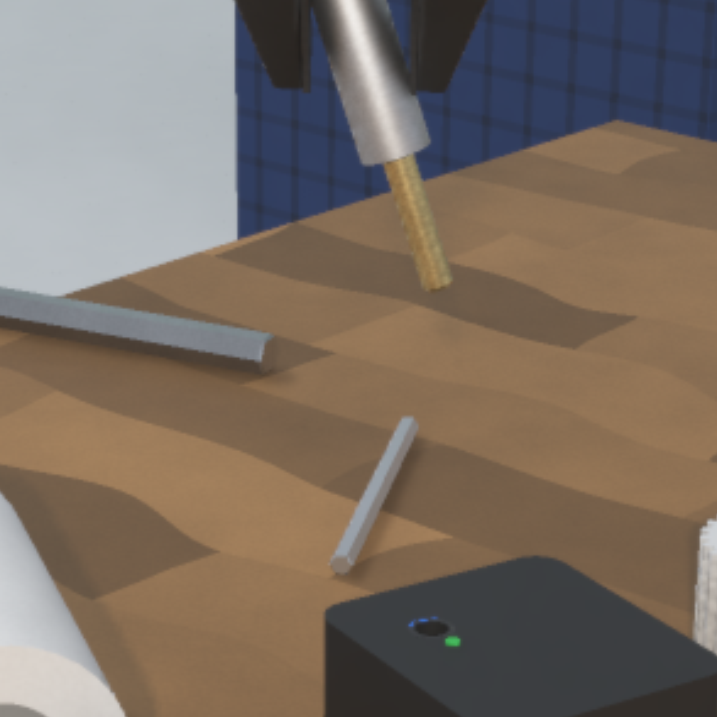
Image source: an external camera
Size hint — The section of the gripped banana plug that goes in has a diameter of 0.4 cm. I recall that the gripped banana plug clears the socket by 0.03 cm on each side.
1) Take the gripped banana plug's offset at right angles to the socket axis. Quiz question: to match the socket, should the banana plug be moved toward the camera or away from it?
Toward it

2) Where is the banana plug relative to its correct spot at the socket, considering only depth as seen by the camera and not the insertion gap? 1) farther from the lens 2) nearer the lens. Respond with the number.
1

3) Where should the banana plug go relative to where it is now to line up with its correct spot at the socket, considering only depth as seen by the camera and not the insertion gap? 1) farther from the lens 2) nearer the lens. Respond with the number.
2

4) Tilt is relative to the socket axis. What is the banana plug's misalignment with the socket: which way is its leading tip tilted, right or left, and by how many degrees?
Right, 19 degrees

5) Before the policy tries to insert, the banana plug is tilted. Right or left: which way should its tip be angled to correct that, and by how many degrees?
Left, 19 degrees

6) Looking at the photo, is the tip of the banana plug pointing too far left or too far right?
It's pointing too far right.

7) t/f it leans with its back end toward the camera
false
